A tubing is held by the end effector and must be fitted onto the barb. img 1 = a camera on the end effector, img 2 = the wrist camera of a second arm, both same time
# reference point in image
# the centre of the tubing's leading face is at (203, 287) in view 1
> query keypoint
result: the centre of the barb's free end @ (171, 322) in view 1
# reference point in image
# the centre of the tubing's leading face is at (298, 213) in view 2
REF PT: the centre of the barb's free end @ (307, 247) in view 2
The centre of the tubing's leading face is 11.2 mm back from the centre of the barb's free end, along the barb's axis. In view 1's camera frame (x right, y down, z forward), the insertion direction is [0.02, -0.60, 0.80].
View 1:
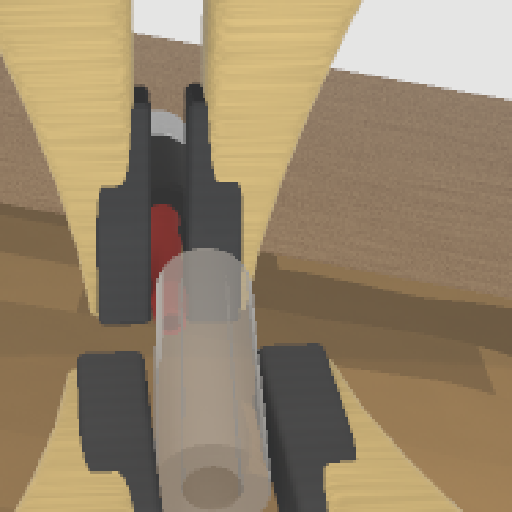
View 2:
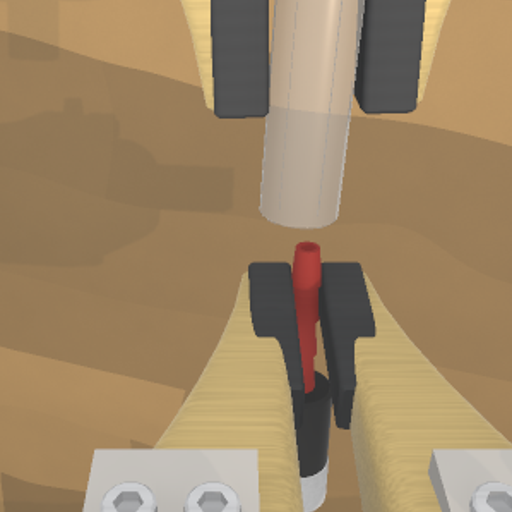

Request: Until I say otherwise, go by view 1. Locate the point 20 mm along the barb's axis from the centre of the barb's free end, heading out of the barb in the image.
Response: (180, 422)

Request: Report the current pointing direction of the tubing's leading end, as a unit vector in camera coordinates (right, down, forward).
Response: [0.06, -0.61, 0.79]

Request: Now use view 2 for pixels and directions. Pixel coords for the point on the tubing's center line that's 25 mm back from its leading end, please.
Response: (317, 18)

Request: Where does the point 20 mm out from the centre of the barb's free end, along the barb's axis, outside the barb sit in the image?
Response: (314, 121)

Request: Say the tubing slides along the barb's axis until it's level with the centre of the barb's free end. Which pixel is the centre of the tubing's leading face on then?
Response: (295, 286)

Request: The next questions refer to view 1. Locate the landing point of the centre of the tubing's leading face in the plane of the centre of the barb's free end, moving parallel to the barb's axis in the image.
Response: (196, 236)

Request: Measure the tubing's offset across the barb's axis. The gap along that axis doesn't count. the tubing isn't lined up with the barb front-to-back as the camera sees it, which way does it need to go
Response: back, away from the camera

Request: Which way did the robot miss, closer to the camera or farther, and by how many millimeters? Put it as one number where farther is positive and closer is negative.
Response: -11.7 mm

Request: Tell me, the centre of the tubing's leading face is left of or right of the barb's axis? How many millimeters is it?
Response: right, 4.2 mm

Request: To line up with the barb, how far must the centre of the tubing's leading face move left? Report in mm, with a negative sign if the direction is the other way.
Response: 4.2

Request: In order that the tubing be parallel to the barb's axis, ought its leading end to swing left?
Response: yes

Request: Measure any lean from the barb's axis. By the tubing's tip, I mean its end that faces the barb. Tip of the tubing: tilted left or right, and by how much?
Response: Right by 2.9°

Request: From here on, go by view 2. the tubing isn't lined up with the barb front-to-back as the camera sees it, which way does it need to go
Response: back, away from the camera

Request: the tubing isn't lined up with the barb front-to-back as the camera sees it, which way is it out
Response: forward, toward the camera
